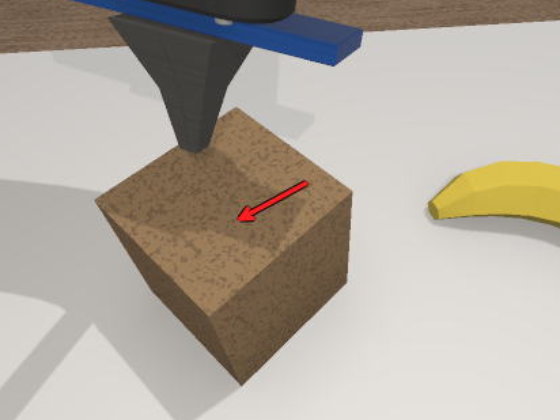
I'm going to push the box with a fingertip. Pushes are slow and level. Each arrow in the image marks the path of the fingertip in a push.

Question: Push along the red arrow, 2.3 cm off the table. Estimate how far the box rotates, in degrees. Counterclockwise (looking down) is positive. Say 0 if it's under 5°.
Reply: 22
